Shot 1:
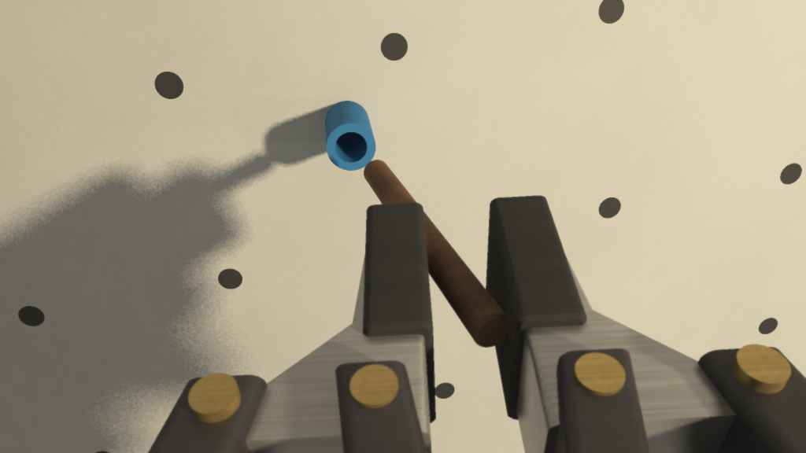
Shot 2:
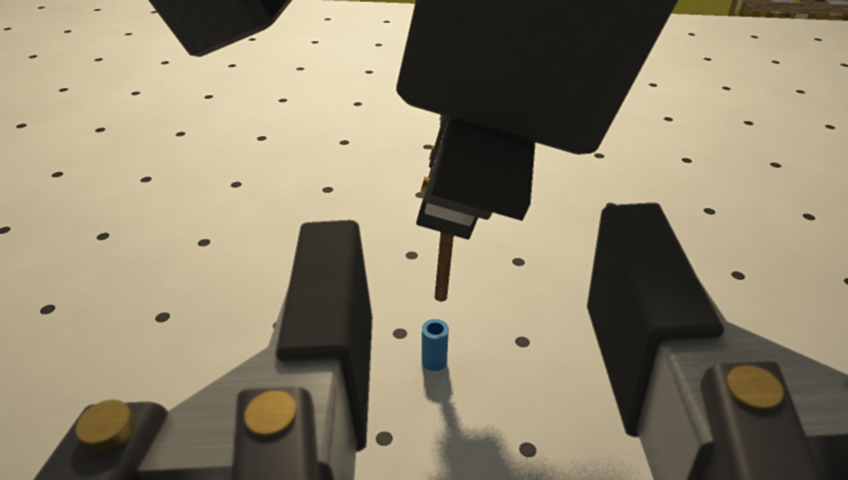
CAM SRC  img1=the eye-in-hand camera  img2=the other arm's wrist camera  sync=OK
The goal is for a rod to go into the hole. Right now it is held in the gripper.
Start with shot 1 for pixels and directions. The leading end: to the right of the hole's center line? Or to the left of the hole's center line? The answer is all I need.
Right
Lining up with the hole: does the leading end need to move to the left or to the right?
Left
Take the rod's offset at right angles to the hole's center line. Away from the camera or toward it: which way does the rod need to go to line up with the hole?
toward
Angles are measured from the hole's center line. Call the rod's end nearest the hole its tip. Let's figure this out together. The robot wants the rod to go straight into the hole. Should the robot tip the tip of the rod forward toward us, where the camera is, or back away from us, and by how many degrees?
Back away from us, 3 degrees.
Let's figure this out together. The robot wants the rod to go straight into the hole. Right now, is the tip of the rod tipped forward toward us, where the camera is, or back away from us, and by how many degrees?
Forward toward us, 3 degrees.
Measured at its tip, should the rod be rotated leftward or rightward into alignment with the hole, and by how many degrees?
Rightward, 10°
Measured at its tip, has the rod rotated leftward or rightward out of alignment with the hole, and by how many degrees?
Leftward, 10°
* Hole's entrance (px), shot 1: [351, 147]
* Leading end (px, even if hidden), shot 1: [375, 170]
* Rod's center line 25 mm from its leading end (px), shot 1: [416, 227]
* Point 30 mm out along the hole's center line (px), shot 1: [360, 205]
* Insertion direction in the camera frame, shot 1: [-0.12, -0.43, 0.89]
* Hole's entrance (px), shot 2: [435, 328]
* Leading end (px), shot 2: [440, 298]
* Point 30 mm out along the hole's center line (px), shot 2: [437, 269]
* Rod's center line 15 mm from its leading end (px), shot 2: [444, 264]
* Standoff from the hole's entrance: 12.1 mm
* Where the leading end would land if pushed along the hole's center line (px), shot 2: [439, 321]
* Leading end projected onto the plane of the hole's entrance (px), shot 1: [370, 150]
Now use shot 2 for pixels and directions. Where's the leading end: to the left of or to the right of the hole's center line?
Right
